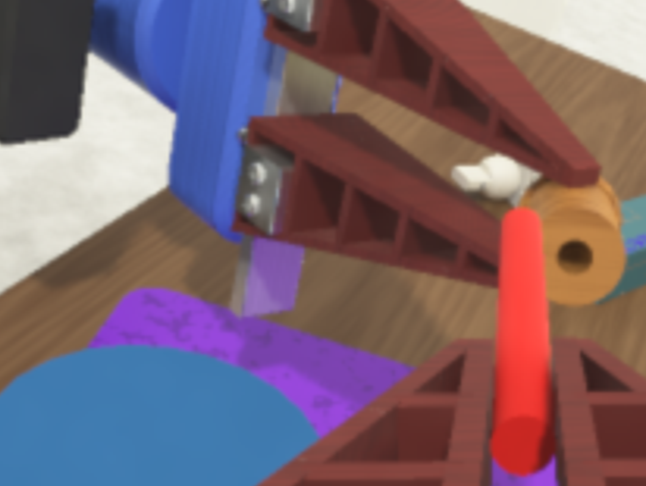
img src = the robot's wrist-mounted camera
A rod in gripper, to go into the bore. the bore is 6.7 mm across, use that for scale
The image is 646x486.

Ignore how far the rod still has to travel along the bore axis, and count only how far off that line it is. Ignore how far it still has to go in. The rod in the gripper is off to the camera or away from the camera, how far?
To the camera, 14 mm.
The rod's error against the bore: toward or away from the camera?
Toward
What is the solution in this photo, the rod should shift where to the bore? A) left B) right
B
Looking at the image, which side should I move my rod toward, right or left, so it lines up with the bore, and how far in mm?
Right, 9 mm
